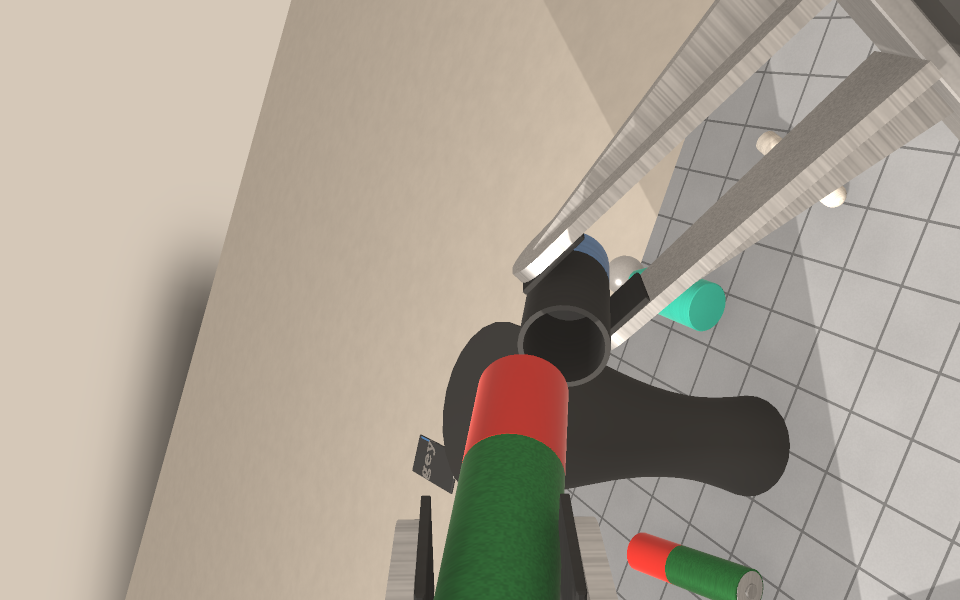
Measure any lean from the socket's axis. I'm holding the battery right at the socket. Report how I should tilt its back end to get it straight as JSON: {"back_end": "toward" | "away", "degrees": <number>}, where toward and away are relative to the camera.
{"back_end": "toward", "degrees": 3}
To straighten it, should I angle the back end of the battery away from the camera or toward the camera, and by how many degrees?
Toward the camera, 3 degrees
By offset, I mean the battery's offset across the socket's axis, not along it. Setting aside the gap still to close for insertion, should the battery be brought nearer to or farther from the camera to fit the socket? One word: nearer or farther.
farther
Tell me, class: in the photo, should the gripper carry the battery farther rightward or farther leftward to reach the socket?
It should carry it farther rightward.
